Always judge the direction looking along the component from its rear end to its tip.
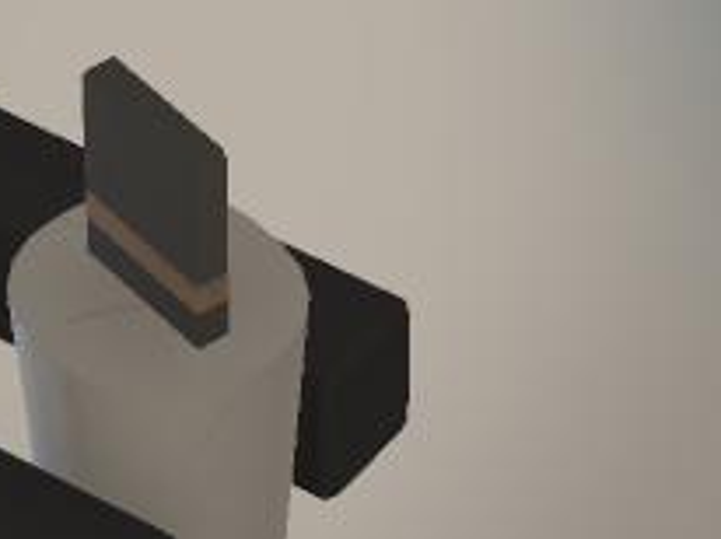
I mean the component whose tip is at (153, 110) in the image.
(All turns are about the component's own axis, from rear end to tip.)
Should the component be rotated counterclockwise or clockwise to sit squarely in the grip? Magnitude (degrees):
clockwise, 17°
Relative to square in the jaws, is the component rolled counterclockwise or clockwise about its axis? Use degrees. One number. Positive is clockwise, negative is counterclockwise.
-17
